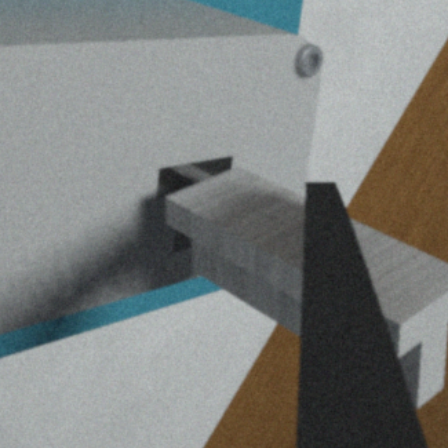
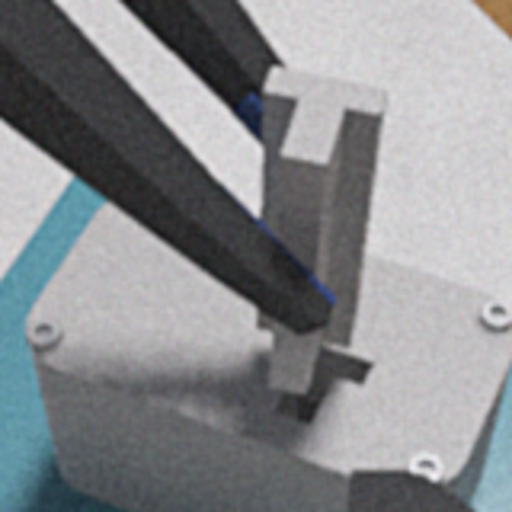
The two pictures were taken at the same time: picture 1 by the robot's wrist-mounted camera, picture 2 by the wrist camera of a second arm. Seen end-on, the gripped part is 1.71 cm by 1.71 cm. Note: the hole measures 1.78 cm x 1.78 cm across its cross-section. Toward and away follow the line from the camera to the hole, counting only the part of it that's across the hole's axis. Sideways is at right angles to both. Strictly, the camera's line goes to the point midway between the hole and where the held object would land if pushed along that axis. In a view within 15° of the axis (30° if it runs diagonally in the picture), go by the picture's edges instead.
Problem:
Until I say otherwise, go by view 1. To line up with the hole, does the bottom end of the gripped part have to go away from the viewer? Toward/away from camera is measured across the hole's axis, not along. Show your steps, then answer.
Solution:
View 1: tip at [204, 223], hole at [192, 205]
View 2: tip at [298, 353], hole at [311, 382]
Let g be the gap along the axis, d the offset away from view 1's camera, and s the offset downward in view 1
s ≈ 1.6 mm
In view 1 it looks 3.5 mm out along the axis: 0.71 g + 0.7 d = 3.5
In view 2 it looks 5.0 mm out along the axis: 0.62 g - 0.62 d - 0.47 s = 5.0
Solving: g = 7.1 mm, d = -2.2 mm
=> yes
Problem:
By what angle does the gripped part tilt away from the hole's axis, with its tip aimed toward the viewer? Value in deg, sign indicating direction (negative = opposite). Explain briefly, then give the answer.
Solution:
If it were straight, the gripped part would be seen about 47° from end-on
It's seen about 48° from end-on
Its back end leans 48 - 47 = 1° away from the viewer, so its tip points toward the viewer
=> 1
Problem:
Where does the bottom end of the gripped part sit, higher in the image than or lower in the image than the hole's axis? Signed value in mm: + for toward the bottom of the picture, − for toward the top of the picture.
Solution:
1.6
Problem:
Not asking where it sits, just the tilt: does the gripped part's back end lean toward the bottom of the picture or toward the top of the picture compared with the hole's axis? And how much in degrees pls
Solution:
2 degrees up
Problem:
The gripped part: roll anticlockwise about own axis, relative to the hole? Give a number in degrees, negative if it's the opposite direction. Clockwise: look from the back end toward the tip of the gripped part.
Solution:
10
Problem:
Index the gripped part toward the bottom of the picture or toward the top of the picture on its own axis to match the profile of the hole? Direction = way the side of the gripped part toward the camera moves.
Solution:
up
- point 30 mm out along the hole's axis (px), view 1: [303, 270]
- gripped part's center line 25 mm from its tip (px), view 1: [303, 277]
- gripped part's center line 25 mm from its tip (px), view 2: [306, 249]
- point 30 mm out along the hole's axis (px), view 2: [317, 263]
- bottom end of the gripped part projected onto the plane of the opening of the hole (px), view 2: [297, 378]
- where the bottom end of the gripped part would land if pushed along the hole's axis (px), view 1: [181, 209]
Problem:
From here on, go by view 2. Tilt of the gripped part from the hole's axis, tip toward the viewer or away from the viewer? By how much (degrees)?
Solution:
0 degrees
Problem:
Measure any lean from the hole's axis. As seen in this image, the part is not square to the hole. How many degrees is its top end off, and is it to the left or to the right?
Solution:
2 degrees, to the right
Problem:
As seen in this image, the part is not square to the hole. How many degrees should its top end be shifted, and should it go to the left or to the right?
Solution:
2 degrees, to the left
